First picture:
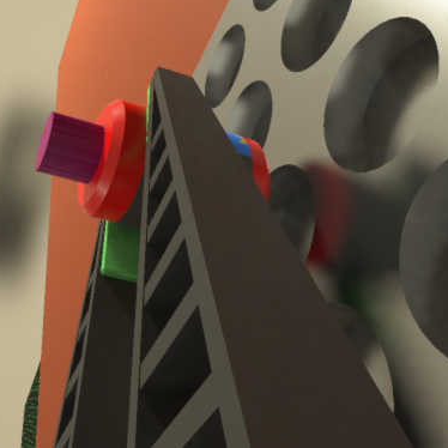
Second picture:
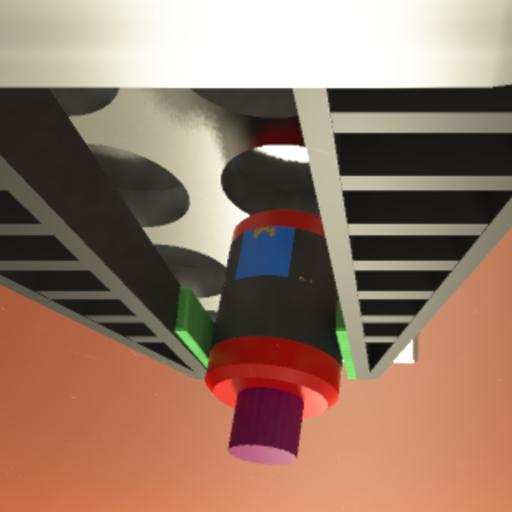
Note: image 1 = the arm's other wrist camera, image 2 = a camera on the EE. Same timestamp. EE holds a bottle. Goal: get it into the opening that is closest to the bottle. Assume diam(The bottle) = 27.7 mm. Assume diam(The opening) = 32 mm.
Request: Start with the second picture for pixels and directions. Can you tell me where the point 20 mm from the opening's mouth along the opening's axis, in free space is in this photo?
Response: (286, 271)
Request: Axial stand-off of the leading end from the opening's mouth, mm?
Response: 7.3 mm
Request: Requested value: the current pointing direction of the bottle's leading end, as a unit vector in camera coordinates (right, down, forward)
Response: [0.07, -0.92, 0.39]
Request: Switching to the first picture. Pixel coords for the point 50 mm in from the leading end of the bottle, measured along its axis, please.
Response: (49, 142)
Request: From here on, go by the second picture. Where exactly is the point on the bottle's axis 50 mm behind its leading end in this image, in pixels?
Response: (263, 449)
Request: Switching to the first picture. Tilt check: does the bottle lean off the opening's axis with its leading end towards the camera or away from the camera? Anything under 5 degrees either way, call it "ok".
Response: ok
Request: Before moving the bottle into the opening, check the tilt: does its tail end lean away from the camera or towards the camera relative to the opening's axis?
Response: towards
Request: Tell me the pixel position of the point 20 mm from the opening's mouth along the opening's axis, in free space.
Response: (198, 208)
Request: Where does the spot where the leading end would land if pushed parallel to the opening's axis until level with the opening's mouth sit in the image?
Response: (268, 202)
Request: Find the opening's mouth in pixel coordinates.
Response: (274, 228)
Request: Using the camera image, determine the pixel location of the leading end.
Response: (242, 194)
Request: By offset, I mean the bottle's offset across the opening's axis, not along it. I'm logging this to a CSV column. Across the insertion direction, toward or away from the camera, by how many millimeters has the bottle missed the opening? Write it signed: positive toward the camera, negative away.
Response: -6.2
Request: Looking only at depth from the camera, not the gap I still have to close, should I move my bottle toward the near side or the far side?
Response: Toward the near side.
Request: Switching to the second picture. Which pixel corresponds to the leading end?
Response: (295, 239)
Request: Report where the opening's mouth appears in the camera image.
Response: (294, 191)
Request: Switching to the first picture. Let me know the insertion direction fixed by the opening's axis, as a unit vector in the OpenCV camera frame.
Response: [0.94, 0.27, 0.20]
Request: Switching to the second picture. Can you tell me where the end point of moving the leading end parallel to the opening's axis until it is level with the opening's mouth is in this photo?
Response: (297, 212)
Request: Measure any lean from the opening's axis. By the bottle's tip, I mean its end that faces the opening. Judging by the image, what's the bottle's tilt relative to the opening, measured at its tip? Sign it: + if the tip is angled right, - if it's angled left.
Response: 2.9°
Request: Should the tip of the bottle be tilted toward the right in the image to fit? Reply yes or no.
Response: no
